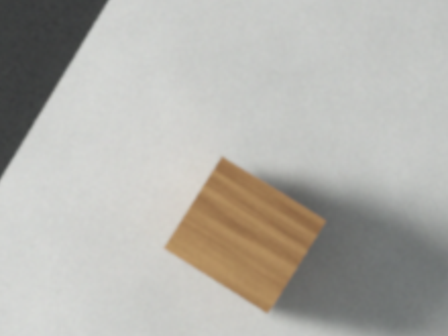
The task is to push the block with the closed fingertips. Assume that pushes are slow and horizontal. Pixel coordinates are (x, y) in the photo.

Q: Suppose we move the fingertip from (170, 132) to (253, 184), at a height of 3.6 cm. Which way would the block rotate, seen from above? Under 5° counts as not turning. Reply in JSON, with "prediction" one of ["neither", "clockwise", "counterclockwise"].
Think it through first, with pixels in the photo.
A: In the photo, it goes mostly right.
The center of mass is at (245, 236).
The push's line passes above the center of mass.
Pushing right, above the center of mass, turns it clockwise.
Answer: {"prediction": "clockwise"}
